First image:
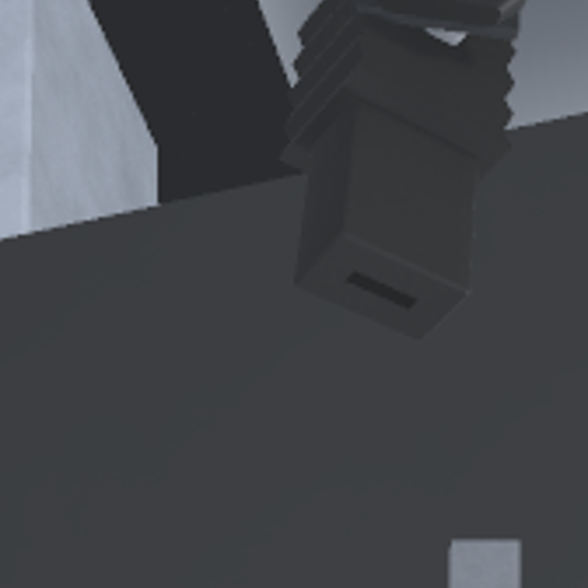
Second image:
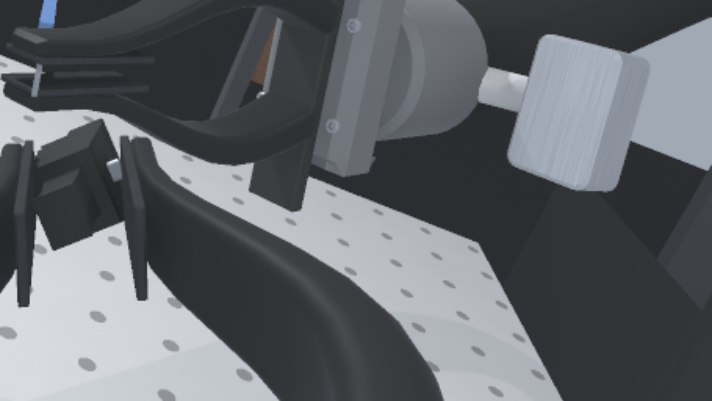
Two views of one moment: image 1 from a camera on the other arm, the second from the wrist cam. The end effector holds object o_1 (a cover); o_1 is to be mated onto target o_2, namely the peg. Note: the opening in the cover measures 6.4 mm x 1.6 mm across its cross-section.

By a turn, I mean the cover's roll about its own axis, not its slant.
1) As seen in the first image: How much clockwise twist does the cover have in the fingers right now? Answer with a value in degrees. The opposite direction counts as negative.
21.1
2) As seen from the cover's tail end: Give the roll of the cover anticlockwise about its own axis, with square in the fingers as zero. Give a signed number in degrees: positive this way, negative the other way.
21.1
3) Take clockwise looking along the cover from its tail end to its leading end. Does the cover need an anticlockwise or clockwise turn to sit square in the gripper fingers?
Clockwise
